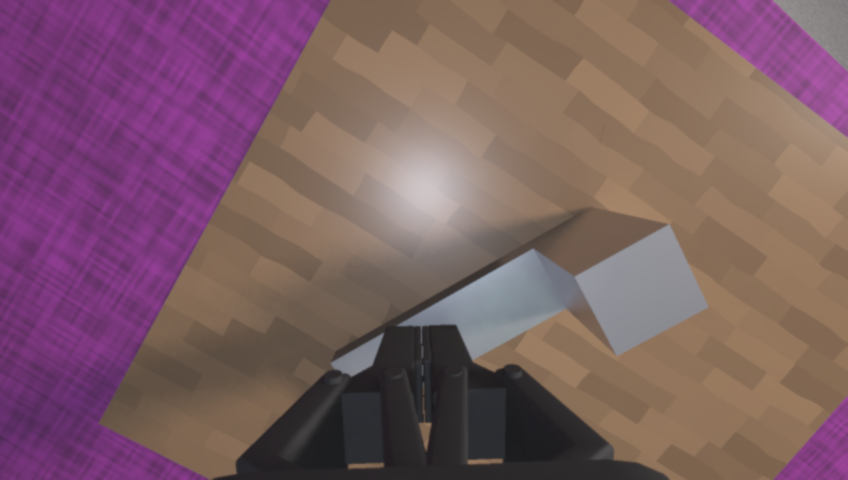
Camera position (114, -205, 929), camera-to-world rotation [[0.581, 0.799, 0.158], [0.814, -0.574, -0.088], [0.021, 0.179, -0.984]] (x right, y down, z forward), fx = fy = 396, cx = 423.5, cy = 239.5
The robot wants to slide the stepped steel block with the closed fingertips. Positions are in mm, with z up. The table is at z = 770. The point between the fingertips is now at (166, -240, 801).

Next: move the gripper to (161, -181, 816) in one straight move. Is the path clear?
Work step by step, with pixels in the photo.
Path of the gripper's tip: (422, 351) to (575, 253)
Height above the table: 31 mm to 46 mm
After 42 mm, a finger hits the stepped steel block at (575, 276).
Answer: No.

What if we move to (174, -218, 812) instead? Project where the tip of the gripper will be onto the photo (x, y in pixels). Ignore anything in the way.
(490, 348)

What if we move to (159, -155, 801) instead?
(620, 191)
